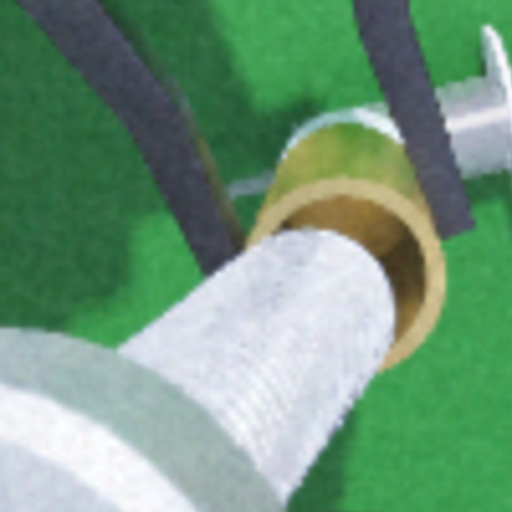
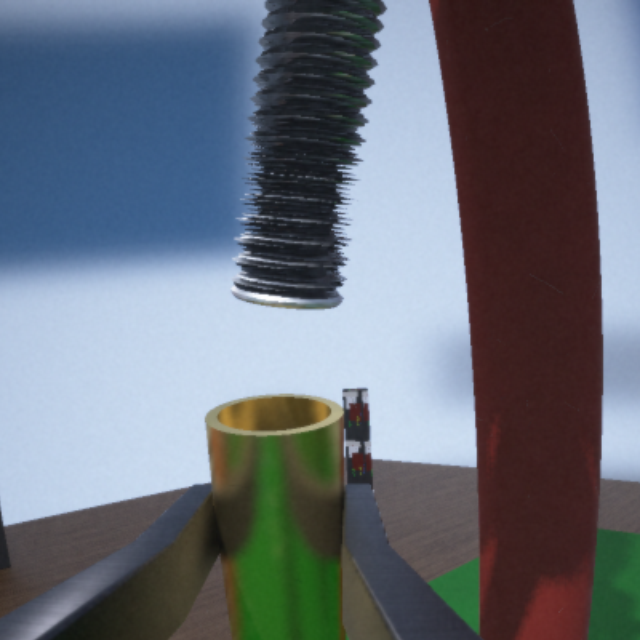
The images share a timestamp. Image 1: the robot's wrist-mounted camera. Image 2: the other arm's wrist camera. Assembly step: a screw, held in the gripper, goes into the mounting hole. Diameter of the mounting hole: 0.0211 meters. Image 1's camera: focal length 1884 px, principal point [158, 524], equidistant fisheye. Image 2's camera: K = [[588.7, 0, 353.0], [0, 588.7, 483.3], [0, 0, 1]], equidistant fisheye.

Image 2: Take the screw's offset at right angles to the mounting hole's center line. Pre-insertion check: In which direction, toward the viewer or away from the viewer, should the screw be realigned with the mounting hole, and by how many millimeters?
Away from the viewer, 1.6 mm
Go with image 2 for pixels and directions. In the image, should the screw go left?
Yes
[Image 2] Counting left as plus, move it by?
3.0 mm
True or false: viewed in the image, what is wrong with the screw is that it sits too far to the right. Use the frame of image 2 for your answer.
True
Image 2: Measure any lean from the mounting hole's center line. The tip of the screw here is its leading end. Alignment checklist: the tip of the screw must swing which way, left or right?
right
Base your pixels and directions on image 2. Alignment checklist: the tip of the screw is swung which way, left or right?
left
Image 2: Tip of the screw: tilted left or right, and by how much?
Left by 7.4°
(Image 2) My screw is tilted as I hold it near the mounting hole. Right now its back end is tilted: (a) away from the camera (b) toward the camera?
b
